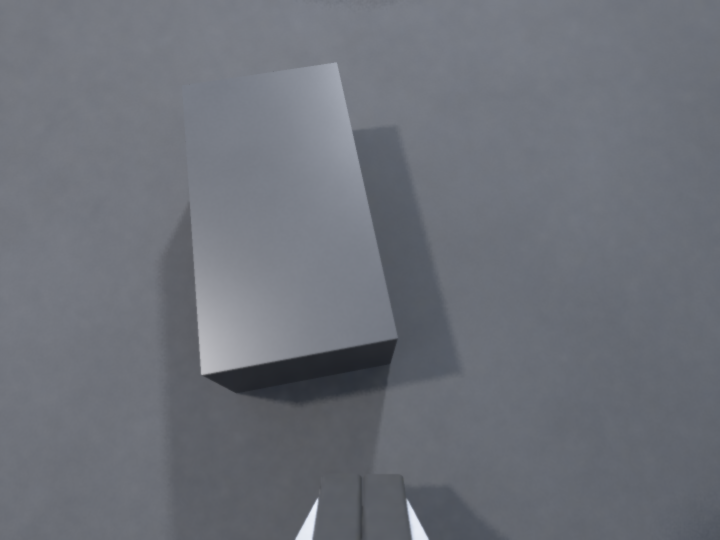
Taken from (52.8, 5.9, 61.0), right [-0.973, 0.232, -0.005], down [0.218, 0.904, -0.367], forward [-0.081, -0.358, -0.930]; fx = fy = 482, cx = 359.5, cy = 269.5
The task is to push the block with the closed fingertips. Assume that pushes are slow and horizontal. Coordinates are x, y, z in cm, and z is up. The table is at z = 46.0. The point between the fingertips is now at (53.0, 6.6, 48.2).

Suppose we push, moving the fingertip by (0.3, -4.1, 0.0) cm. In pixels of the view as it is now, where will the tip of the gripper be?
(317, 332)

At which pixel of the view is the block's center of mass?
(287, 225)

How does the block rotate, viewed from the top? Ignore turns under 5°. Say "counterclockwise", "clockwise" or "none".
none

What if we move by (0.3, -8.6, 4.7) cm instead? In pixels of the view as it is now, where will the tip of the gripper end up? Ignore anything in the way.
(257, 80)

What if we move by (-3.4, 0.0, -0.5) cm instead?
(489, 456)
